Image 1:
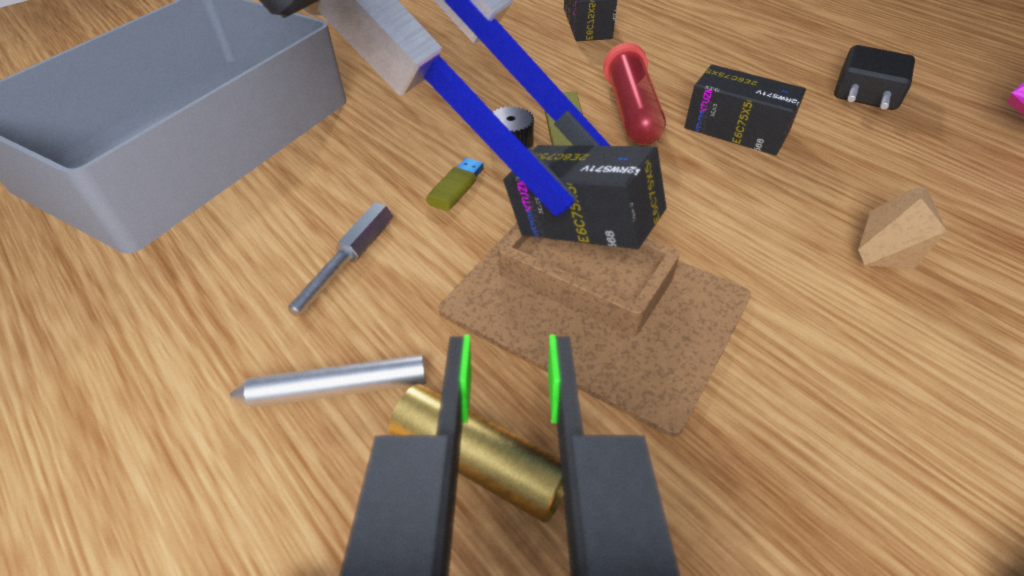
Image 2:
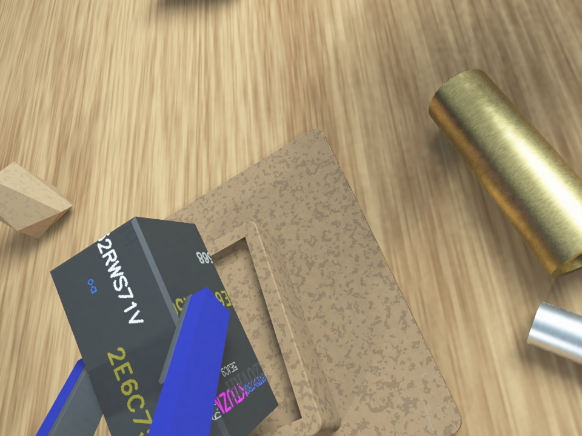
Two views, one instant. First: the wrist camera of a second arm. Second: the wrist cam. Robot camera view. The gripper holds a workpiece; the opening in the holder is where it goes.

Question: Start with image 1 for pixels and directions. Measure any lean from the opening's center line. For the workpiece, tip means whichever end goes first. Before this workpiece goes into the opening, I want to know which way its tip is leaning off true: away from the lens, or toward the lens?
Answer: Toward the lens

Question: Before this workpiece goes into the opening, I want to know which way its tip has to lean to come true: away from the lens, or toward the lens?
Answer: Away from the lens

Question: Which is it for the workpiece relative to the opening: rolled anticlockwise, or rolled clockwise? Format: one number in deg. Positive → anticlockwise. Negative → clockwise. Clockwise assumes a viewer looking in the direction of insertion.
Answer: 1

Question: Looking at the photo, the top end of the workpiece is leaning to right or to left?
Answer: left

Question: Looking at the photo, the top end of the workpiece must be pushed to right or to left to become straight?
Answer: right
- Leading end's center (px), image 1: (592,223)
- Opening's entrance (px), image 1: (588,250)
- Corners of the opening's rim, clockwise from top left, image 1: (548,206), (666,253), (634,301), (511,247)
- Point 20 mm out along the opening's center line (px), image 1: (592,217)
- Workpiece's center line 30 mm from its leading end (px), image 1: (577,163)
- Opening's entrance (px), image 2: (227,339)
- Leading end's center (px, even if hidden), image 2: (197,331)
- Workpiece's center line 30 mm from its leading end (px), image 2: (133,351)
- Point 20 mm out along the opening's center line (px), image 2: (189,330)
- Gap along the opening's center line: 16.5 mm
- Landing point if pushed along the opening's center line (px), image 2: (227,338)
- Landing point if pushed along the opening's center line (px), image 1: (588,250)
